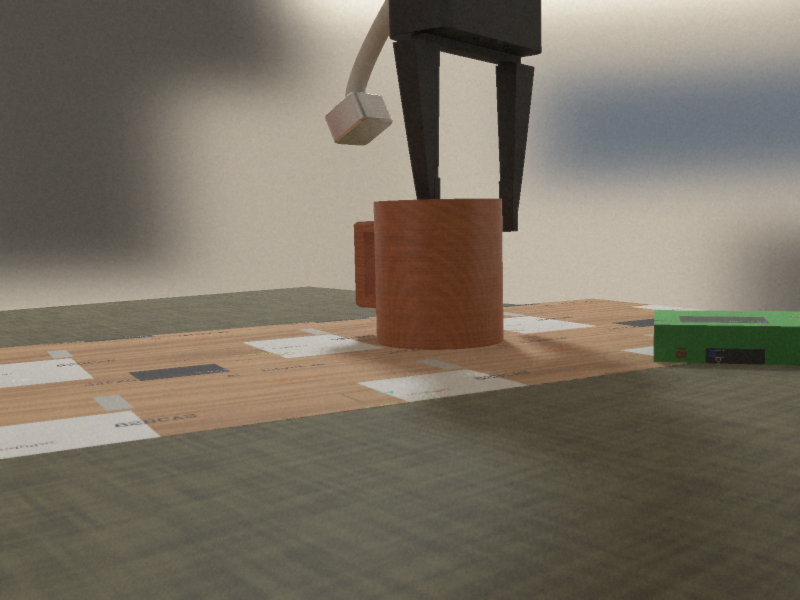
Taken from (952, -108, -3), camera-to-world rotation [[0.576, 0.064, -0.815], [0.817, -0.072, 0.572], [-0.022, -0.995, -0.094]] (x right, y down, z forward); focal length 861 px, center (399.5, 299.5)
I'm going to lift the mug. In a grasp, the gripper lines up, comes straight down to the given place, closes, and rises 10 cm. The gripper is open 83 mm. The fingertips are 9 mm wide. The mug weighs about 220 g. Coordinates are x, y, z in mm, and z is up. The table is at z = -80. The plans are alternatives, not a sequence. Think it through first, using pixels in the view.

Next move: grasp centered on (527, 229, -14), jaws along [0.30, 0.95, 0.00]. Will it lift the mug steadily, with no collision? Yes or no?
Open fingertips: (386, 237) and (510, 234)
Their height above the table: 66 mm
Way in: a finger hits the mug at (380, 202).
Answer: No

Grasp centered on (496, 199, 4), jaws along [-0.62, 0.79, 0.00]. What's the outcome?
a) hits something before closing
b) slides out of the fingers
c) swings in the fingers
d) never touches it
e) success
Open fingertips: (359, 207) and (399, 207)
Their height above the table: 84 mm
Way in: clear.
The fingers overlap it by 4 mm from their tips.
They meet a corner or a slope.
That's too steep for friction to hold.
Answer: b

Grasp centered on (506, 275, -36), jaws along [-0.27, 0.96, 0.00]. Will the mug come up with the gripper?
Open fingertips: (447, 268) and (515, 262)
Their height above the table: 44 mm
Way in: clear.
The fingers overlap it by 44 mm from their tips.
Width at the pads: 3 mm
Once gripped, the pads press on it about 10° from head-on.
Weight: about 220 g
Center of mass: (431, 281), 38 mm horizontally from the middle of where it's gripped
The pads can hold that.
Answer: Yes
